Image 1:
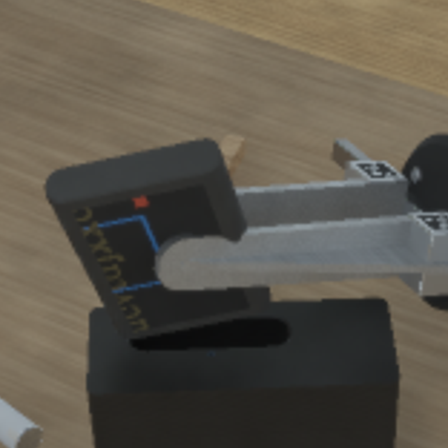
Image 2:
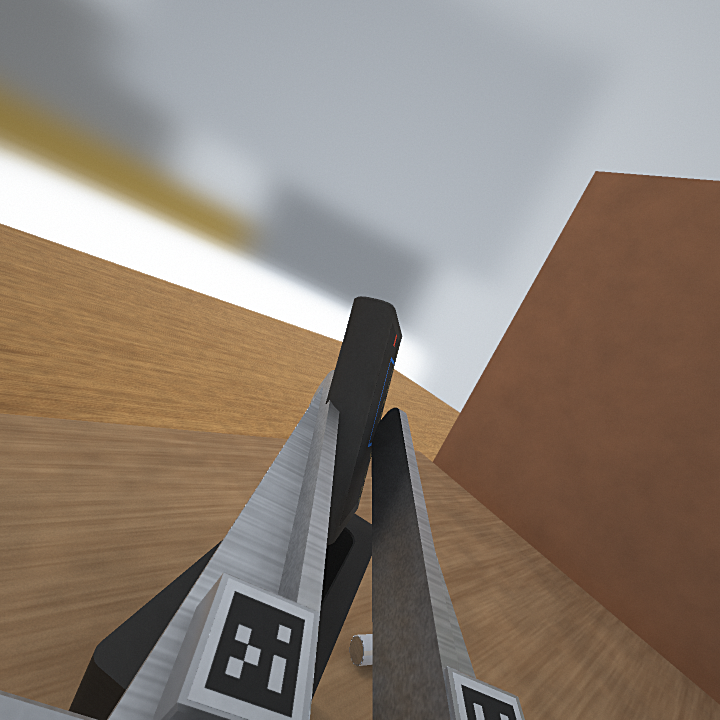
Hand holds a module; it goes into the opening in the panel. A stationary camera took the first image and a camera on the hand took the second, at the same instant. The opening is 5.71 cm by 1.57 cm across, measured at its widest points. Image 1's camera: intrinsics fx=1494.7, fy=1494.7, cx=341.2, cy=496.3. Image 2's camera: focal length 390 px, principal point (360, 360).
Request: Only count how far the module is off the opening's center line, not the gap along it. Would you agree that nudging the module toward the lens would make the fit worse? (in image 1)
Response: Yes

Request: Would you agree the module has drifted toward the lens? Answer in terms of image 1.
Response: Yes

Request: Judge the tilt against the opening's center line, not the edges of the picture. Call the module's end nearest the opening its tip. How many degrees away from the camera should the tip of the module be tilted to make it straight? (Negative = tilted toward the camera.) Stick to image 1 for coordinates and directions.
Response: -14°

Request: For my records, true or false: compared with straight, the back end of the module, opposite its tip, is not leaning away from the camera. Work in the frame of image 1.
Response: True

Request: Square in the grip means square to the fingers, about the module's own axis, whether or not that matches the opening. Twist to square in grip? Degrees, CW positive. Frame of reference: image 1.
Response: -26°

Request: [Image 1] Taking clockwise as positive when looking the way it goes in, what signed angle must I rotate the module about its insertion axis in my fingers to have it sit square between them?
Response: -26°

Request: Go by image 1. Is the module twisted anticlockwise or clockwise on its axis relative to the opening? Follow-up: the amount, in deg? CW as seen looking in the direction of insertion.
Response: 1 degree anticlockwise

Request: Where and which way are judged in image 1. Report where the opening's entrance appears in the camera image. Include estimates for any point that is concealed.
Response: (209, 333)

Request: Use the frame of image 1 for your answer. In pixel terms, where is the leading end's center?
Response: (194, 311)

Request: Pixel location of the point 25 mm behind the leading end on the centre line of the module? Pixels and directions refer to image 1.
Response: (175, 269)

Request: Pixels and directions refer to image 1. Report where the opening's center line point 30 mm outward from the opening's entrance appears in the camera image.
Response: (206, 266)

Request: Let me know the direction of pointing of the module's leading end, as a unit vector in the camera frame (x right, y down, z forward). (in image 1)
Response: [0.16, 0.46, 0.88]

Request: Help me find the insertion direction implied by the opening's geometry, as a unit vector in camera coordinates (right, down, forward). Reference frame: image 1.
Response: [-0.03, 0.68, 0.73]

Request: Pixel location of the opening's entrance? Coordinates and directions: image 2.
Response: (317, 562)

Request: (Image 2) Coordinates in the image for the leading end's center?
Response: (329, 518)

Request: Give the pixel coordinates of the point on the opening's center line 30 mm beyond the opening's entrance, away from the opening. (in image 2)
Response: (354, 492)

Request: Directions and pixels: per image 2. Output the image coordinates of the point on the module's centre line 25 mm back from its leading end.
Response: (346, 451)

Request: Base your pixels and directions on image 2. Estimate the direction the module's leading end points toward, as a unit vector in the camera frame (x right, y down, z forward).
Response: [-0.26, 0.96, -0.10]

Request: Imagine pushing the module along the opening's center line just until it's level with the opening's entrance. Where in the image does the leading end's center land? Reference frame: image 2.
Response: (313, 548)

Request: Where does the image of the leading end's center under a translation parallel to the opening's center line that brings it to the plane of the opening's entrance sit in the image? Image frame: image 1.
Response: (195, 340)
